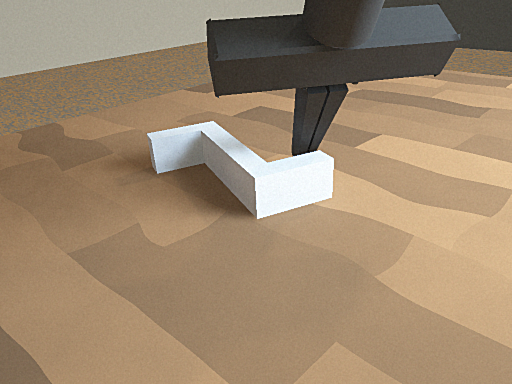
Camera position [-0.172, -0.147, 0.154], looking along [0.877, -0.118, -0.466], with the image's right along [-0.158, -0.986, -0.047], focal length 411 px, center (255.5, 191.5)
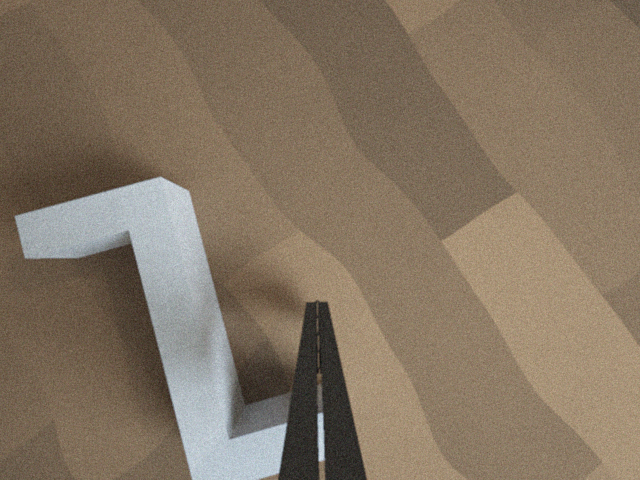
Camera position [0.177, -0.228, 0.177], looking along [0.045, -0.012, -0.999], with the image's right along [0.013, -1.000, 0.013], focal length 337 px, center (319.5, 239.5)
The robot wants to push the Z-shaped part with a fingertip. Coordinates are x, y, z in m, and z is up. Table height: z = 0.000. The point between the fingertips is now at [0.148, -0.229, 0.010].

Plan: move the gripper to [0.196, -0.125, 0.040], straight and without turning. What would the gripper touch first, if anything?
The Z-shaped part
